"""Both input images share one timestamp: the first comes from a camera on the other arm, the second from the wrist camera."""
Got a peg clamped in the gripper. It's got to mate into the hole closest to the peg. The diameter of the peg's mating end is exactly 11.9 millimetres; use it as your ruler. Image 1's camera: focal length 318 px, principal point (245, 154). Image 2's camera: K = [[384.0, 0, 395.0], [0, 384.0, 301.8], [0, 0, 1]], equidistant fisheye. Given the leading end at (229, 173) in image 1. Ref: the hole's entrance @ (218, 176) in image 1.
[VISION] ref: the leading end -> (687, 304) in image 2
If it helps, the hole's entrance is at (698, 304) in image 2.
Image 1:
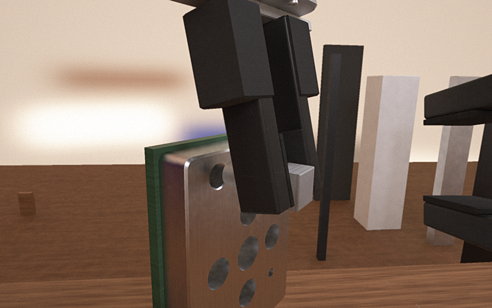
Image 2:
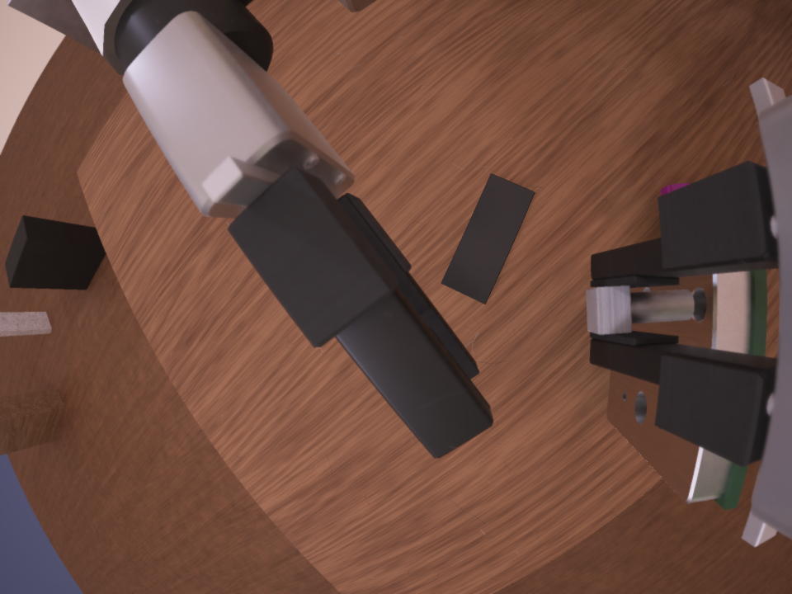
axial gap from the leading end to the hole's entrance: 0.74 cm
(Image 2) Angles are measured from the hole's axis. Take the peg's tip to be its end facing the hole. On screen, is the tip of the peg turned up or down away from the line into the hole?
up
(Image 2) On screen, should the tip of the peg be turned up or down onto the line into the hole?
down
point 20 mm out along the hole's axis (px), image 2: (657, 304)
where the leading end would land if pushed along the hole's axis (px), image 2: (701, 304)
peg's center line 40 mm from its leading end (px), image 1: (301, 187)
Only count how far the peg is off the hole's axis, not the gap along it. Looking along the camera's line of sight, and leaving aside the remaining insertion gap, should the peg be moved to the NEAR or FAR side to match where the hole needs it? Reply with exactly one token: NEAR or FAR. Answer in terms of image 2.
FAR
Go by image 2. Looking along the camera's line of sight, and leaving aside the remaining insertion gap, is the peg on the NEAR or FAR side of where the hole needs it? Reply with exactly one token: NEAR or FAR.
NEAR
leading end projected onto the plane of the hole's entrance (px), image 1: (218, 170)
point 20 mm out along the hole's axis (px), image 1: (249, 183)
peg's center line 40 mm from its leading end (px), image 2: (597, 310)
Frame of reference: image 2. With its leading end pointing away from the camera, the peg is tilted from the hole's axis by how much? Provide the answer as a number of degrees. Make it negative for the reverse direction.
0
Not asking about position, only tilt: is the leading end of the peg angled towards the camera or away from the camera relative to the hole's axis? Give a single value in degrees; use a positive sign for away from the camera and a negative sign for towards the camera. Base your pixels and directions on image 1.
-3
